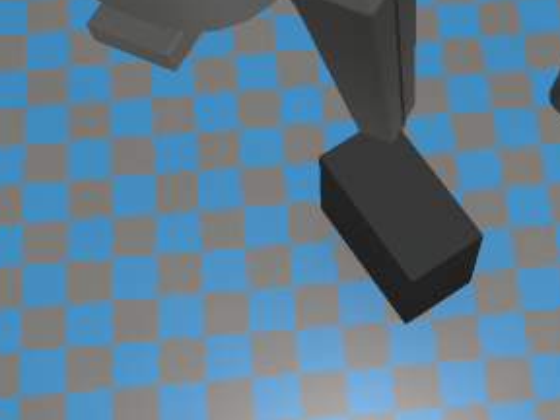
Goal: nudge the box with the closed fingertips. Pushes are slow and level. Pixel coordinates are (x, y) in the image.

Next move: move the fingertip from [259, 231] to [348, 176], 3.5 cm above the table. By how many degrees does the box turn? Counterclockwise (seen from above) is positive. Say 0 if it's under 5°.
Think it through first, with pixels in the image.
In the image, it goes mostly right.
The center of mass is at [397, 221]. Projected to the push's height, it's at [398, 213].
The push's line passes above the center of mass.
Pushing right, above the center of mass, turns it clockwise.
Answer: -22
